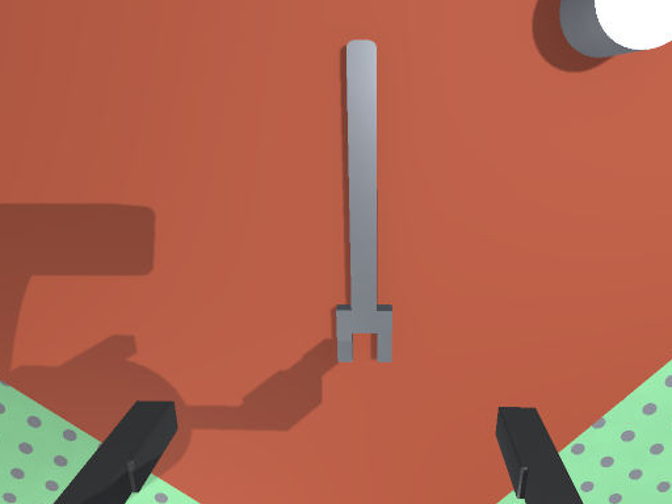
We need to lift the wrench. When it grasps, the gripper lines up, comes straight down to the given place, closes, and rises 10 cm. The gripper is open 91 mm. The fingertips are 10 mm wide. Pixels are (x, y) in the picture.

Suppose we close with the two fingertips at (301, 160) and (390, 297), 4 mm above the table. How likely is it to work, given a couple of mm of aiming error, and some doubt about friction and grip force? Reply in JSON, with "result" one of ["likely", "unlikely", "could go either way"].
{"result": "could go either way"}
